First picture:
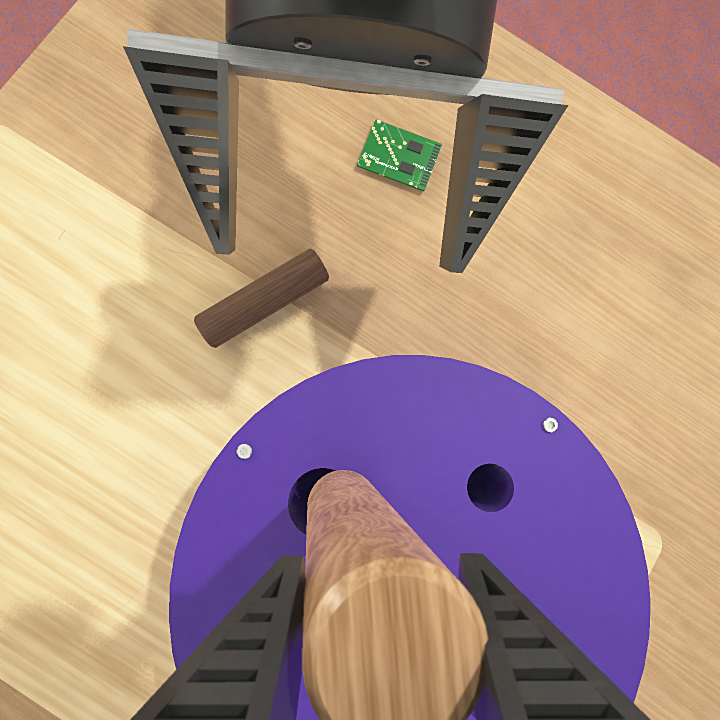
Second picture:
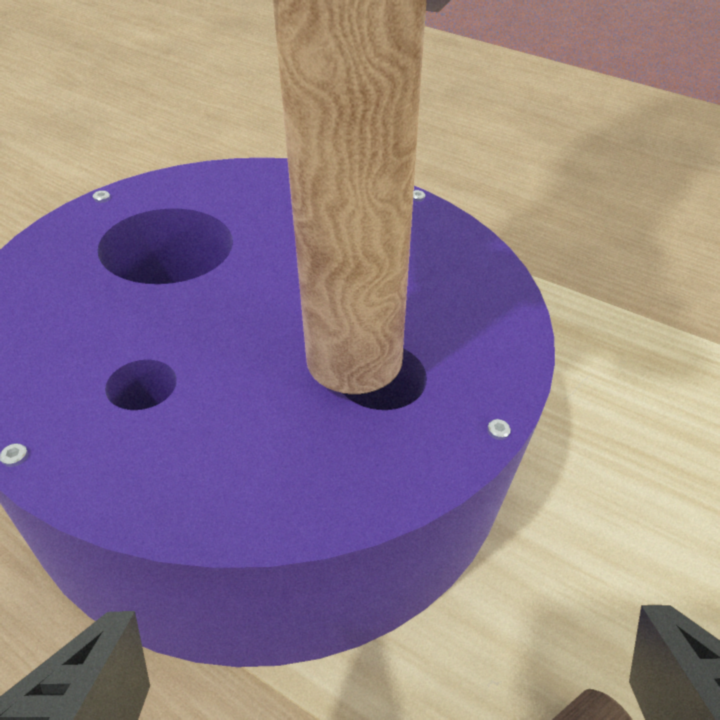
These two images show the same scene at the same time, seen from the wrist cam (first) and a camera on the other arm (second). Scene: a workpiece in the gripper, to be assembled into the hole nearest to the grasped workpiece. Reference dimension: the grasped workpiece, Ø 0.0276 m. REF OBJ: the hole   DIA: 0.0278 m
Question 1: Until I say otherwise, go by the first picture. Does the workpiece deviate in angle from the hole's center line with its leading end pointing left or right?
left
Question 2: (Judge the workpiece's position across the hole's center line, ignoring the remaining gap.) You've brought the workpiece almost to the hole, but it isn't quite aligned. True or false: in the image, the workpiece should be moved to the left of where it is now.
True
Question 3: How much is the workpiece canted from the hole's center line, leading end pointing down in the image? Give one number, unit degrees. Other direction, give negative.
0
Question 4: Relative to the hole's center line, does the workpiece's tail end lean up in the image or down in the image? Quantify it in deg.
0°
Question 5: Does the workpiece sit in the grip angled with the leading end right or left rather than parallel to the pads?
left
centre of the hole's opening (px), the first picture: (322, 503)
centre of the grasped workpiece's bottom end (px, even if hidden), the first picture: (342, 505)
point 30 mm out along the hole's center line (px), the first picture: (318, 519)
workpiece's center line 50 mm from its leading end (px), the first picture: (354, 536)
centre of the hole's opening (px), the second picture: (380, 374)
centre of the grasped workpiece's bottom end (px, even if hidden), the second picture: (354, 362)
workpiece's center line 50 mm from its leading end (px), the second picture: (352, 212)
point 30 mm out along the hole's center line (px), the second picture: (390, 296)
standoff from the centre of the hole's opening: 5 mm
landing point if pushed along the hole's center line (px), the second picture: (353, 374)
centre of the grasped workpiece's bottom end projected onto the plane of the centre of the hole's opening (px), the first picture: (342, 502)
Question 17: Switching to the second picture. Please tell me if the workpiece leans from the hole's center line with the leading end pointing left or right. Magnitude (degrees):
right, 4°
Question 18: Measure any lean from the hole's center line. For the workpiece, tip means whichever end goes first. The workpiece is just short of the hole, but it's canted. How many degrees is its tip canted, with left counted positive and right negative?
-4°
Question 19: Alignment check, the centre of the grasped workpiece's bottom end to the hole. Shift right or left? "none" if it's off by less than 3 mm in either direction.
right
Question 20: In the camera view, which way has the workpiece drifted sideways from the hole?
To the left
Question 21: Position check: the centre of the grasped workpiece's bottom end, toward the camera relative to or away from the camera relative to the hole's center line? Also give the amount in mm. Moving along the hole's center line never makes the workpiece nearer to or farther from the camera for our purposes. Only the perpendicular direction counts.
toward, 1 mm
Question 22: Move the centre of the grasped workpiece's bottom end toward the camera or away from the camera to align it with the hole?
away
